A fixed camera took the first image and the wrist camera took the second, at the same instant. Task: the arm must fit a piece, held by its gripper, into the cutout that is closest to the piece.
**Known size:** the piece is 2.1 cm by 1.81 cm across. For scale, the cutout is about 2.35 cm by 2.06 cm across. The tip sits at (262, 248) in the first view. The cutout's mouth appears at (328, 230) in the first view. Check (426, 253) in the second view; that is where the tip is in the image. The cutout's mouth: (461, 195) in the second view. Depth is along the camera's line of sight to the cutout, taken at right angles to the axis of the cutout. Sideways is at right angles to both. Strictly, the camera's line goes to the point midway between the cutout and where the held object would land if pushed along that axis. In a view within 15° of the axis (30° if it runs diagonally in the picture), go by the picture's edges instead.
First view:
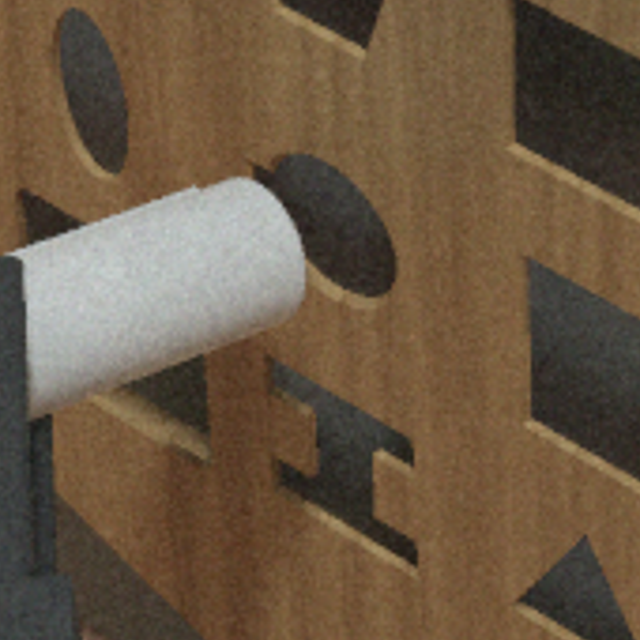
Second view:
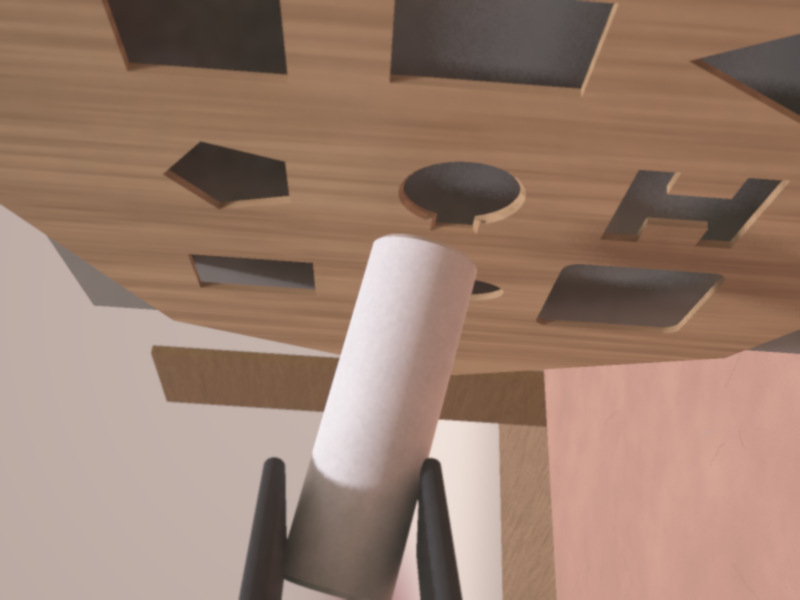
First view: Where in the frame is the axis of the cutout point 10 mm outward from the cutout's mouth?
(272, 274)
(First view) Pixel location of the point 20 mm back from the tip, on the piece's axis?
(128, 298)
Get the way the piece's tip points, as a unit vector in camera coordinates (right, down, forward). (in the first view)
[0.77, -0.31, 0.56]
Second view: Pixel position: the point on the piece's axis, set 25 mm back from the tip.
(387, 395)
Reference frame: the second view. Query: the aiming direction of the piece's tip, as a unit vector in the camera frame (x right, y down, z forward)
[0.26, -0.93, 0.25]
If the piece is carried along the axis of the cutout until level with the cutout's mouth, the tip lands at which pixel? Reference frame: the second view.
(429, 192)
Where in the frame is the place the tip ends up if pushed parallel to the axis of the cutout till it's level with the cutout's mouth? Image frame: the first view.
(329, 196)
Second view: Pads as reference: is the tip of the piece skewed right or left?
Right
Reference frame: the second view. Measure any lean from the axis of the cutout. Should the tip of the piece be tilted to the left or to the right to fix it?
The tip should be tilted to the left.
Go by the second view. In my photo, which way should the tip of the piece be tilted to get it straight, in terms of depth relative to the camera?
Away from the camera
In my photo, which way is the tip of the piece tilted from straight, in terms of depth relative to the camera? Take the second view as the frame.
Toward the camera
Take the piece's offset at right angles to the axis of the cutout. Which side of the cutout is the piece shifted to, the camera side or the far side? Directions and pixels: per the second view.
The camera side, 0.9 mm.
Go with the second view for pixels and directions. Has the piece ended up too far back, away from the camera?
No
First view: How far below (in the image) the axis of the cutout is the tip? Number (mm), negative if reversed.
-3.2
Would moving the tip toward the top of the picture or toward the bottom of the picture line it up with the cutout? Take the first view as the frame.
Down
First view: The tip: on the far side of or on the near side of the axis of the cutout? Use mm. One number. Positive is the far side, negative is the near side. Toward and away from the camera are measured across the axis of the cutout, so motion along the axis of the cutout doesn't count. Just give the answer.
-4.8
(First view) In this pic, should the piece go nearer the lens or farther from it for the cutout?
Farther
